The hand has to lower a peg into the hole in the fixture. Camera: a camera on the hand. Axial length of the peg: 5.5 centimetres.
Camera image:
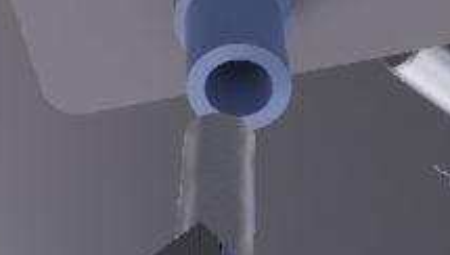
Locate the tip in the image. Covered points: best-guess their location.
x=220, y=135
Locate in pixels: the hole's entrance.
x=238, y=88
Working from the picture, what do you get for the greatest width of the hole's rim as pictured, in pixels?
69
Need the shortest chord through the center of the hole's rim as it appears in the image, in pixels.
57
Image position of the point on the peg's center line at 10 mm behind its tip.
x=217, y=184
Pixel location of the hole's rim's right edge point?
x=273, y=86
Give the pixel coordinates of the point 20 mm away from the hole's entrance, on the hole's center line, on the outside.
x=244, y=164
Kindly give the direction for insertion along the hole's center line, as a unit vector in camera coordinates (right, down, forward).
[0.06, -0.43, 0.90]
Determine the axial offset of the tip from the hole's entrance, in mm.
11.2
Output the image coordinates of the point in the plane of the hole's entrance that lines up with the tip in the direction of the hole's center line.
x=217, y=94
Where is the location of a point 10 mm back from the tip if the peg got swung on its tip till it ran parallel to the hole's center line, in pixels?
x=222, y=176
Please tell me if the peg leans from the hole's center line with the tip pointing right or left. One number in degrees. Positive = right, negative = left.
+4
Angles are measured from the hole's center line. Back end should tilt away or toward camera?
toward
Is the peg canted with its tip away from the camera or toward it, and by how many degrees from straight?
Tip toward the camera, 8°
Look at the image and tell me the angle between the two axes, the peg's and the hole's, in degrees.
10
